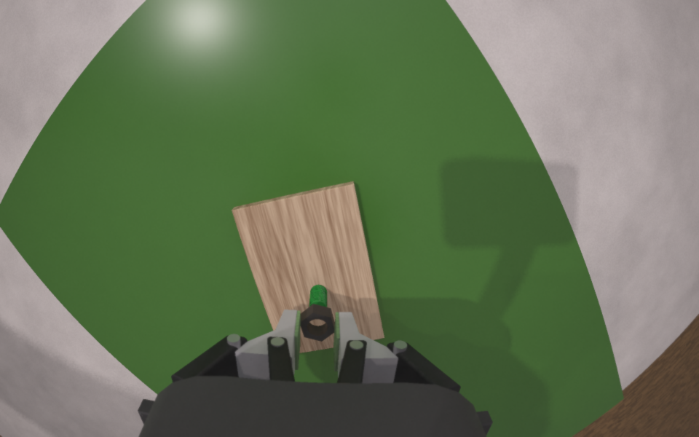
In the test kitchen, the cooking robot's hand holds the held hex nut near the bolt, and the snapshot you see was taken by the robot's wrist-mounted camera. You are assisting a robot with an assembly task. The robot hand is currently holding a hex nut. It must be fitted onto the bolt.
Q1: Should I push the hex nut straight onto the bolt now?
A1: Yes. It's lined up and straight, so slide it straight on.
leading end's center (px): (317, 317)
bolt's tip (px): (318, 308)
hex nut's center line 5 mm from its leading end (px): (317, 324)
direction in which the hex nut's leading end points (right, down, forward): [-0.05, -0.34, 0.94]
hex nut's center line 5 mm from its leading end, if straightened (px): (317, 324)
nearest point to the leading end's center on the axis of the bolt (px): (317, 317)
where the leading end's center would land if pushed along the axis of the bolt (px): (318, 308)
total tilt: 0.0°
